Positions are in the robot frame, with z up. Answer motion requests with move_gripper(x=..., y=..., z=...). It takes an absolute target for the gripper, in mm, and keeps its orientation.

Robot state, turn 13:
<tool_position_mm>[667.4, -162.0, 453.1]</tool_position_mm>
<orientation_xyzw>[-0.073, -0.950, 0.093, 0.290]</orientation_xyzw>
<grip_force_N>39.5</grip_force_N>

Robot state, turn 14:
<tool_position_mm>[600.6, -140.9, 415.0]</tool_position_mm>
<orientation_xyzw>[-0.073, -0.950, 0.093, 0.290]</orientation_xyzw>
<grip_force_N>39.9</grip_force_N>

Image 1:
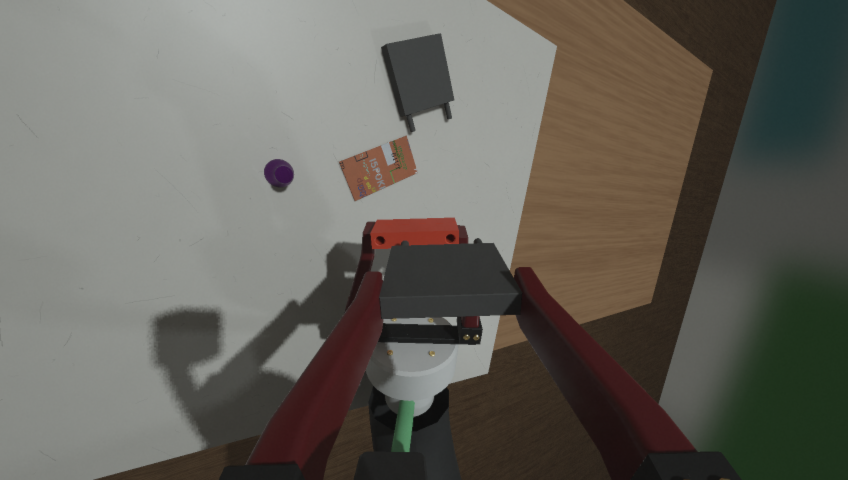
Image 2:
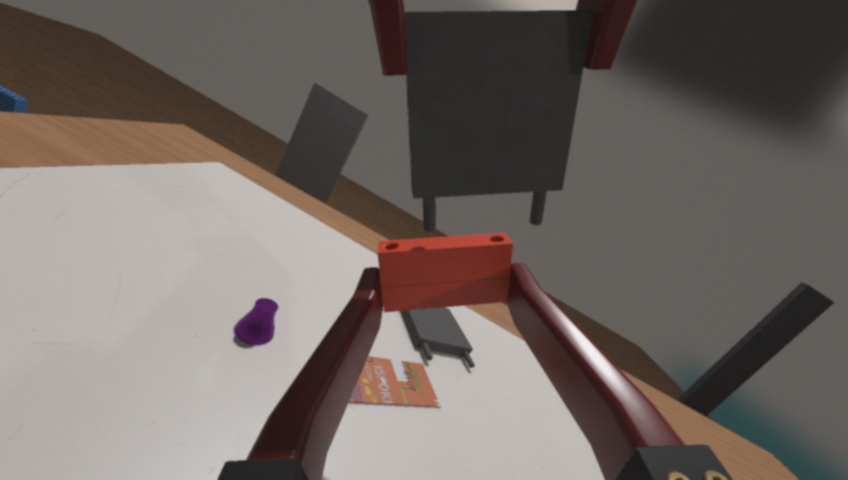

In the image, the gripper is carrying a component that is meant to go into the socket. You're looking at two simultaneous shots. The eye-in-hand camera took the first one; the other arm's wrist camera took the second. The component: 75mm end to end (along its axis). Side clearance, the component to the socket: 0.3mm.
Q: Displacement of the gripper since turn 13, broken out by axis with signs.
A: [-66.8, 21.1, -38.1]
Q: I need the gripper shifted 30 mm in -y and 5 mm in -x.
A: move_gripper(x=595.6, y=-170.9, z=415.0)
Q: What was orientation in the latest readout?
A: [-0.073, -0.950, 0.093, 0.290]
